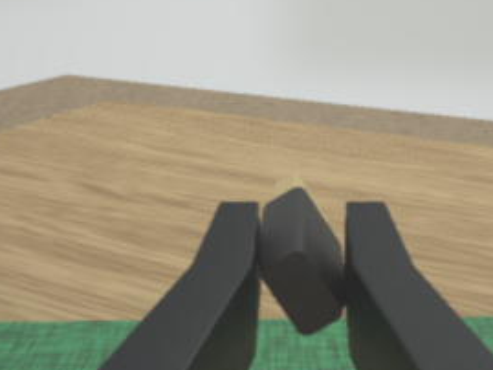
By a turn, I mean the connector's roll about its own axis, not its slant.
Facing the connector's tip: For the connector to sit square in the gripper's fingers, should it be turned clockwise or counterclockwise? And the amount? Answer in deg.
counterclockwise, 32°

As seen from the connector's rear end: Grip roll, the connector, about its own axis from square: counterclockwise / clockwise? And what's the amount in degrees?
counterclockwise, 32°

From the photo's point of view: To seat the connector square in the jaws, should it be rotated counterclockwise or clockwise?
clockwise

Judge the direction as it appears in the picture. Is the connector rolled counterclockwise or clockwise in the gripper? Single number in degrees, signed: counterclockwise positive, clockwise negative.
32
